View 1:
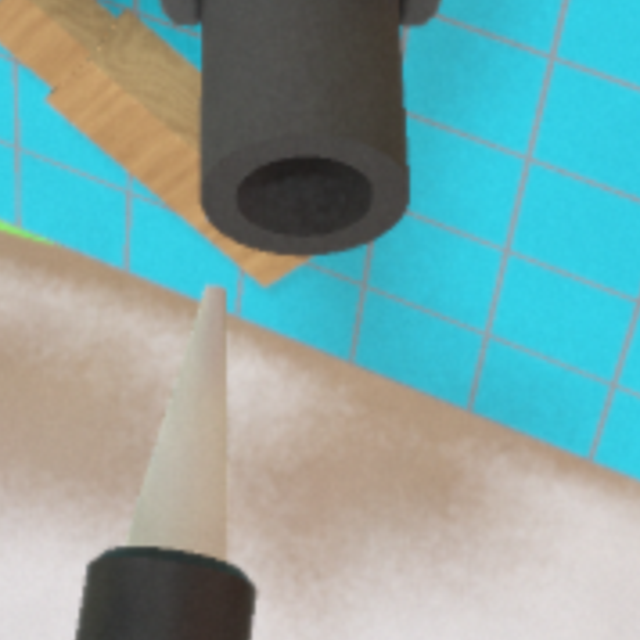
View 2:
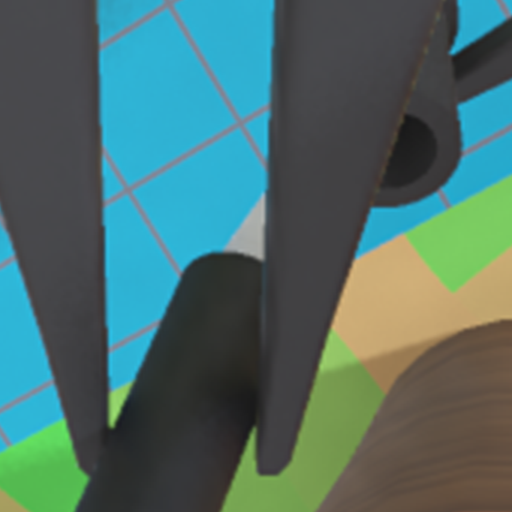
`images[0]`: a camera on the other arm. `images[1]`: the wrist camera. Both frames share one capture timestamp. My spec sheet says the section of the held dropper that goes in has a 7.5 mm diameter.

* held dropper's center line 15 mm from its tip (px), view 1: [185, 491]
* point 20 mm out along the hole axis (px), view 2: [401, 277]
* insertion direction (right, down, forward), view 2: [0.06, -0.74, 0.67]
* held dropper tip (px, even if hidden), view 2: [294, 163]
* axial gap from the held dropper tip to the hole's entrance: 2.7 mm
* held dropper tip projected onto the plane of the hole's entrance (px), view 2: [294, 147]
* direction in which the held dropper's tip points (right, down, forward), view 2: [0.33, -0.73, 0.60]
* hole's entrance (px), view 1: [304, 197]
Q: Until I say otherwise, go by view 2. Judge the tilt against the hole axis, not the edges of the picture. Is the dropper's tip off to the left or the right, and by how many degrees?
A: The right, 16°
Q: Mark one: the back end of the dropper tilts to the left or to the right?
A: left
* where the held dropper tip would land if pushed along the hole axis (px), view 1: [215, 257]
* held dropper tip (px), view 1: [215, 288]
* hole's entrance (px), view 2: [389, 151]
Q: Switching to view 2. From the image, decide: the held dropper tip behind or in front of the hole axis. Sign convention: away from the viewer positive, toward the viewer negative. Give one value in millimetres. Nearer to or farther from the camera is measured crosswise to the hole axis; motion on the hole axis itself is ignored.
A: -1.6
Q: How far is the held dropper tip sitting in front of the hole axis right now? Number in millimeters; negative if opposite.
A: 1.6
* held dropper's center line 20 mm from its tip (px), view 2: [241, 291]
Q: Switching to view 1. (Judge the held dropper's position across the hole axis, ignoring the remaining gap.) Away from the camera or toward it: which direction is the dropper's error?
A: Away from the camera.
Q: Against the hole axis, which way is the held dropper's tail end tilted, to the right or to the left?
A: left
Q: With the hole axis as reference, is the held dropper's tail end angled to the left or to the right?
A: left
